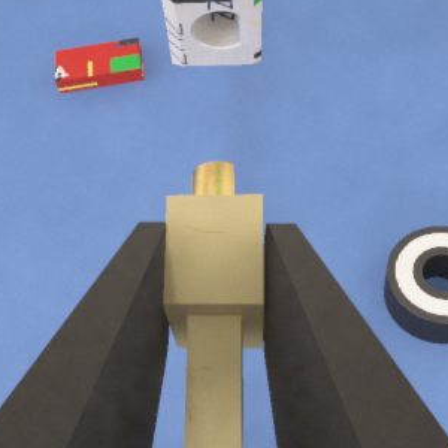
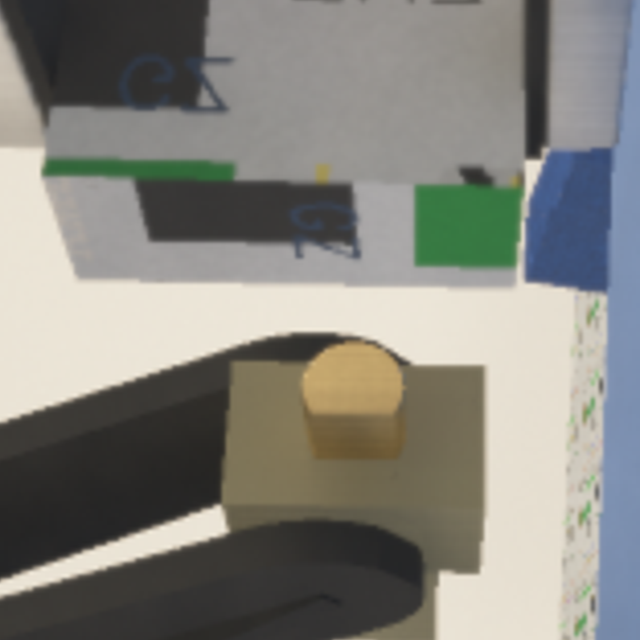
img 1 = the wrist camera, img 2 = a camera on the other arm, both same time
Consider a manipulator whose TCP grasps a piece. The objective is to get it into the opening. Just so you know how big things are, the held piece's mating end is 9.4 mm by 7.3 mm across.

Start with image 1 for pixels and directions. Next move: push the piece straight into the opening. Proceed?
Yes. It's lined up and straight, so push it straight in.
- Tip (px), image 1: x=218, y=173
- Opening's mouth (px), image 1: x=220, y=30
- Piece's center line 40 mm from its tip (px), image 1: x=215, y=407
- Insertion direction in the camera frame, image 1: [0.02, -0.92, 0.40]
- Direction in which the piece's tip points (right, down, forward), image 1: [0.02, -0.92, 0.40]
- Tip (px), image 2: x=353, y=386
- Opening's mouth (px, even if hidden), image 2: x=334, y=212
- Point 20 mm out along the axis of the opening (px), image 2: x=345, y=338
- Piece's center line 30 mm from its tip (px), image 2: x=363, y=513
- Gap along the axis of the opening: 29.8 mm
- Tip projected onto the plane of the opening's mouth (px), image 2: x=339, y=209
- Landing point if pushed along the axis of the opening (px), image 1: x=219, y=32
